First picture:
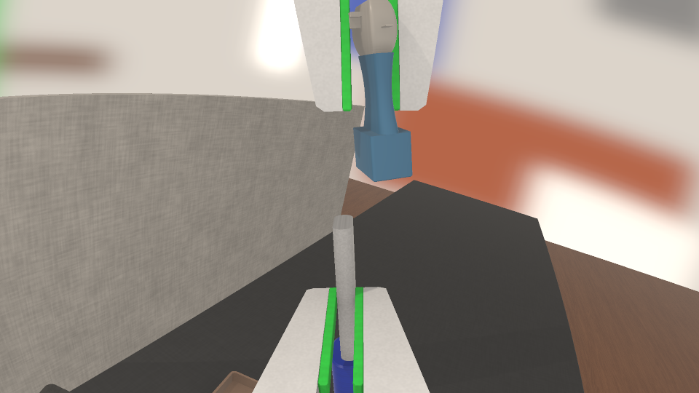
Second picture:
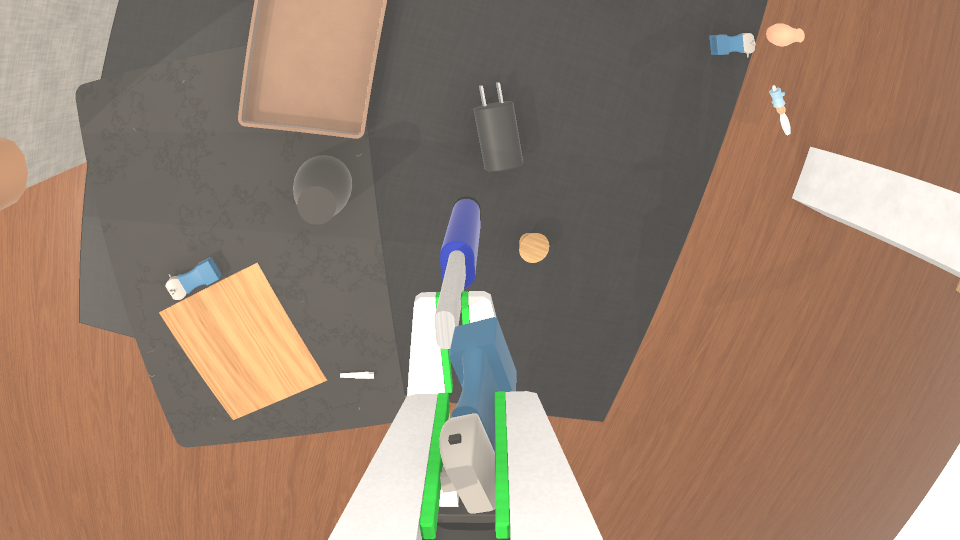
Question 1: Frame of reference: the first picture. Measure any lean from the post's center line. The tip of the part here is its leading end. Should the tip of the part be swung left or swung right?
It should be swung left.

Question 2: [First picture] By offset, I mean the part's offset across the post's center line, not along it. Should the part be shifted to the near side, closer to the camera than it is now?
Yes

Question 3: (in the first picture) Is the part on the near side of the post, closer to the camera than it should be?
No

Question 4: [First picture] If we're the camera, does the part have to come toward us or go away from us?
toward us

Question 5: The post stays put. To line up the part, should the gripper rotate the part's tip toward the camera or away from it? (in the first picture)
Rotate the tip 2° toward the camera.

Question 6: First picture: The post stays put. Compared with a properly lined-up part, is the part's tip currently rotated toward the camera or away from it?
The tip is rotated 2° away from the camera.

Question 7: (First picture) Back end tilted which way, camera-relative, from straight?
Toward the camera.

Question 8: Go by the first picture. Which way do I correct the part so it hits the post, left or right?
left

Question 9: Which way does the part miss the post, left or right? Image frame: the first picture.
right
